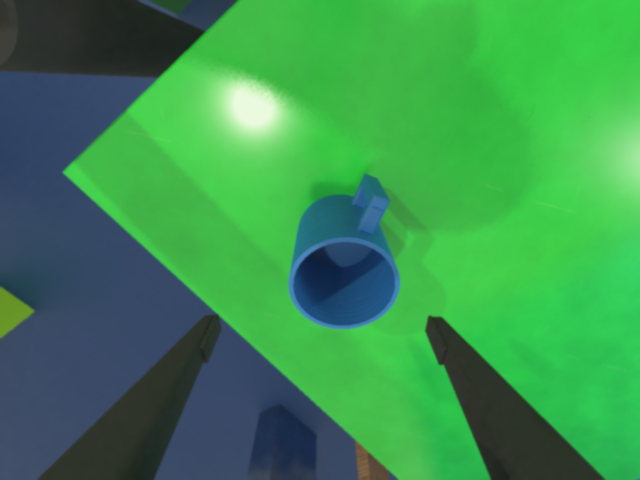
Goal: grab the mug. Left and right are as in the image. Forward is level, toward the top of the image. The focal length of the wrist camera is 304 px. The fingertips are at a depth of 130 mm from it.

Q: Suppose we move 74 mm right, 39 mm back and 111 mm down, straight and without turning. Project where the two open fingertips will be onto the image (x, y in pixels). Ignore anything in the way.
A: (359, 264) and (469, 265)

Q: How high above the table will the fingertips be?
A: 62 mm

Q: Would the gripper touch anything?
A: No.
